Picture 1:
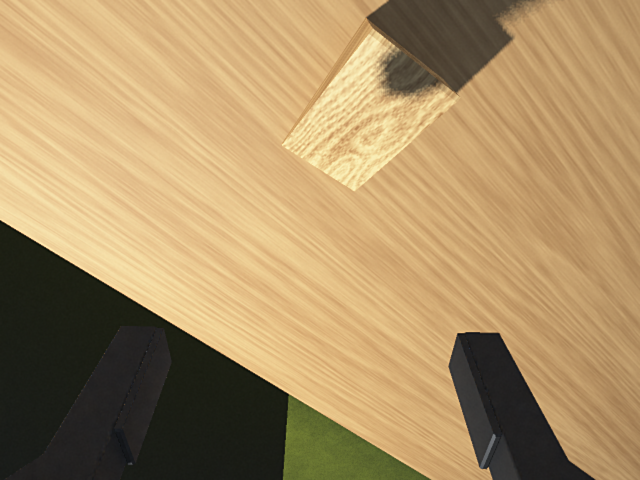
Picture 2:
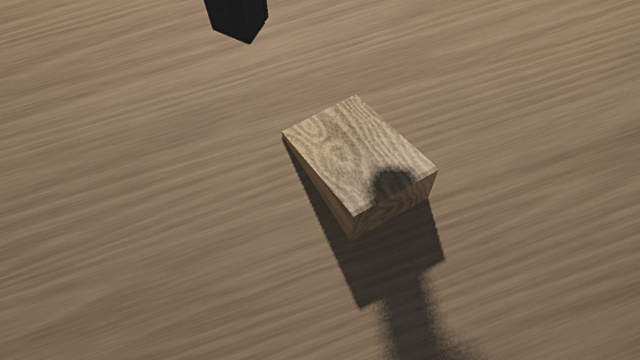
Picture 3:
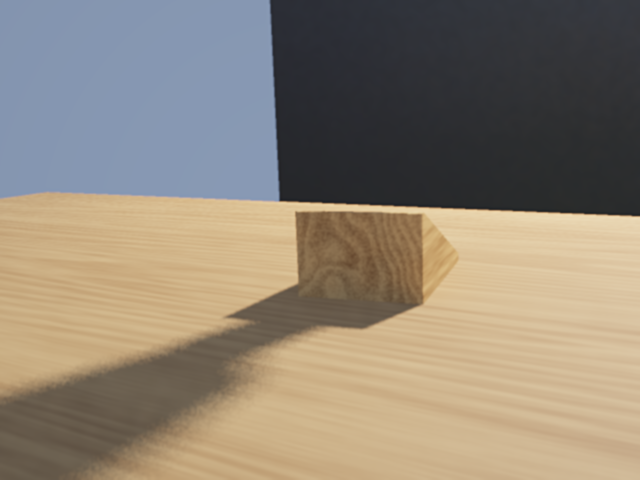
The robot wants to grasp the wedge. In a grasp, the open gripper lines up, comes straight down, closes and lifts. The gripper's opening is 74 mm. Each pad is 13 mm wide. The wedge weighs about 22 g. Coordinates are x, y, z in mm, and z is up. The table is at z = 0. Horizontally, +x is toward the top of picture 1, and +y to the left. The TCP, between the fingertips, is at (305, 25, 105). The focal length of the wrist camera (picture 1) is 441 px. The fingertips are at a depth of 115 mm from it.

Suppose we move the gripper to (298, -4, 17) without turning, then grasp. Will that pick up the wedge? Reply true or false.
false

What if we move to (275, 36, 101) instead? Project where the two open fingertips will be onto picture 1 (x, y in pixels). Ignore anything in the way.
(155, 403) and (397, 407)

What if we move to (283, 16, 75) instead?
(230, 323) and (444, 327)

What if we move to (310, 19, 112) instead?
(180, 353) and (486, 358)

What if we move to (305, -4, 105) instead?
(278, 344) and (561, 349)

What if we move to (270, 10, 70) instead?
(252, 339) and (451, 343)

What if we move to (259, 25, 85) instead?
(209, 393) and (416, 396)
